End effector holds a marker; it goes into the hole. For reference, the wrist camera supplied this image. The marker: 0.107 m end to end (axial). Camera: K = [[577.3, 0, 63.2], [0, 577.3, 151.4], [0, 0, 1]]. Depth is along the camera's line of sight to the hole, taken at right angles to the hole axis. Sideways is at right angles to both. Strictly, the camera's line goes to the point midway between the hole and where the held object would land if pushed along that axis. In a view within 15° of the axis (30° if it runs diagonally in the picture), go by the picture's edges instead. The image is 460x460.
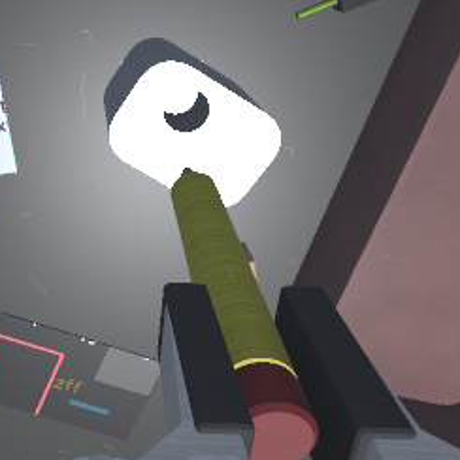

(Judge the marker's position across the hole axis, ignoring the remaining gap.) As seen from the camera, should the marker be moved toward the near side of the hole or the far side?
near

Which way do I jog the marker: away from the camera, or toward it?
toward

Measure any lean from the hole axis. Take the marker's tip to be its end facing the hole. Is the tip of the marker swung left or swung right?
It's swung right.

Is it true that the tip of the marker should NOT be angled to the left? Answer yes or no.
no

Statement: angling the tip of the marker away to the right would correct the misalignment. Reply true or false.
false

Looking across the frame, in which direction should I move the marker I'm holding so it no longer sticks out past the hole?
To the right.

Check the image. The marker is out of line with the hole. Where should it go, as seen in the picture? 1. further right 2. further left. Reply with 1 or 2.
1

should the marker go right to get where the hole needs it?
yes
